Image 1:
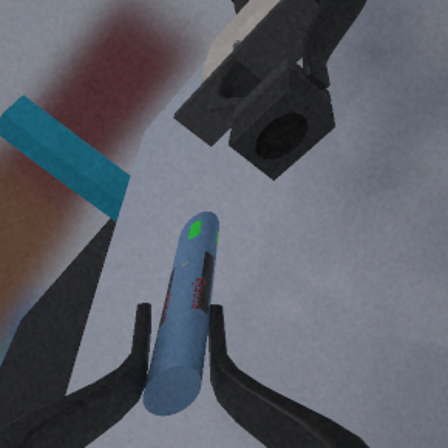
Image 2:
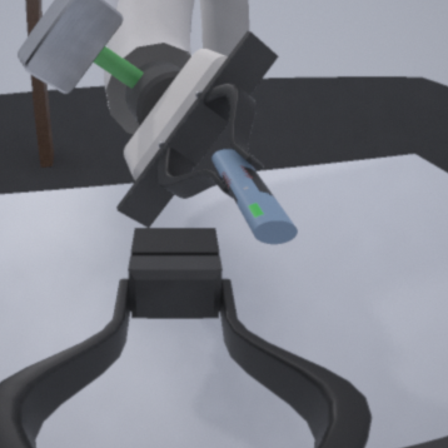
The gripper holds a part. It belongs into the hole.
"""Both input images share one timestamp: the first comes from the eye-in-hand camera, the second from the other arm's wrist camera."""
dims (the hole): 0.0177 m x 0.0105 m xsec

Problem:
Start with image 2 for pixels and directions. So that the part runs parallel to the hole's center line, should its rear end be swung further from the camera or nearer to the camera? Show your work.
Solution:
Leading end at [276, 232]
50 mm back along its center line: [235, 169]
If it were straight, that would be at [252, 175]
The difference has a component of 10.1 px nearer to the camera
At about 2.06 px/mm, that's 10.1 / 2.06 = 4.9 mm
Its rear end leans asin(4.9 / 50) = 6° that way, so its leading end points further from the camera
Answer: further
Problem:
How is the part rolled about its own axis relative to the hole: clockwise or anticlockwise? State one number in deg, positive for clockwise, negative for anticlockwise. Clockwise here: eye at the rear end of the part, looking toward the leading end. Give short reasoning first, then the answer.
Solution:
Across its leading end, its midline runs from [271, 244] to [280, 220]
Matched to the hole, that would run from [274, 244] to [277, 220]
So it's rolled about 12° anticlockwise
Answer: -12
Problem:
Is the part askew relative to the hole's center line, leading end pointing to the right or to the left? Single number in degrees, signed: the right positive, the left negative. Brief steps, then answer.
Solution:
Leading end at [276, 232]
50 mm back along its center line: [235, 169]
If it were straight, that would be at [252, 175]
The difference has a component of 16.1 px to the left
At about 2.25 px/mm, that's 16.1 / 2.25 = 7.2 mm
Its rear end leans asin(7.2 / 50) = 8° that way, so its leading end points to the right
Answer: 8
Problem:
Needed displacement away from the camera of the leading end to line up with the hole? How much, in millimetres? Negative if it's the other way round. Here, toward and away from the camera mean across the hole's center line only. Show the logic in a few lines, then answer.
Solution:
Image 2: leading end at [276, 232], hole at [175, 251]
Image 1: leading end at [198, 234], hole at [281, 137]
Let g be the gap along the axis, d the offset away from image 2's camera, and s the offset to the right in image 2
s ≈ 33.6 mm
In image 2 it looks 5.7 mm out along the axis: 0.55 g - 0.81 d + 0.18 s = 5.7
In image 1 it looks 28.3 mm out along the axis: 0.51 g + 0.71 d + 0.49 s = 28.3
Solving: g = 11.6 mm, d = 8.3 mm
Answer: -8.3
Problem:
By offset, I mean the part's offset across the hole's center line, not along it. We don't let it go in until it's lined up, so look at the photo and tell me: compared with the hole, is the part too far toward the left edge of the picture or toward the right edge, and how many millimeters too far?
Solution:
Toward the right edge, 33.6 mm
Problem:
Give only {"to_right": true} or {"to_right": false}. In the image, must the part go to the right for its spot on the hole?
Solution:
{"to_right": false}
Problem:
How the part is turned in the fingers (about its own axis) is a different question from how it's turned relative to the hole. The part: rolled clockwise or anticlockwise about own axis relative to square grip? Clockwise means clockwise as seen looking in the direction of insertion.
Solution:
clockwise
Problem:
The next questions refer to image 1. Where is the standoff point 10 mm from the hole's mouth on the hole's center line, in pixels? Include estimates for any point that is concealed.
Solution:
[280, 156]
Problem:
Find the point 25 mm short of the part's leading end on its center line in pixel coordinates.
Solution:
[189, 287]
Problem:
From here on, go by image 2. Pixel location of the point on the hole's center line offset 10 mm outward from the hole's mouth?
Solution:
[175, 234]
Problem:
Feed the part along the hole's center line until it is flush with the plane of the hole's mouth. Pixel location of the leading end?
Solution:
[283, 251]
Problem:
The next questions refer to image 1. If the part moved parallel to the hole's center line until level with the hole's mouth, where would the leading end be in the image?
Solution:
[204, 210]
